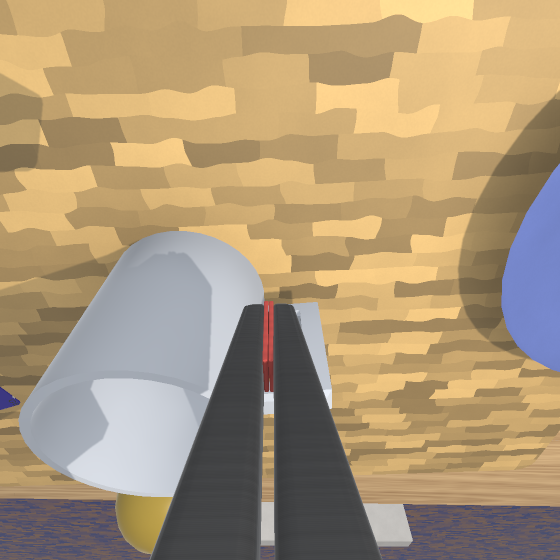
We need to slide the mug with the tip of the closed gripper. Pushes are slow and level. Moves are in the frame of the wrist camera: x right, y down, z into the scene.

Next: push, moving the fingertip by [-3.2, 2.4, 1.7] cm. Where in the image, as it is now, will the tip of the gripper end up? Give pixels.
[172, 385]

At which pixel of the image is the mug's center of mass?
[188, 343]

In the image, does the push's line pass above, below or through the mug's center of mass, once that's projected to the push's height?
Above it

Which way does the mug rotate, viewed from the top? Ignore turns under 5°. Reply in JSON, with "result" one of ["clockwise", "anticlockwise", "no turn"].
{"result": "anticlockwise"}
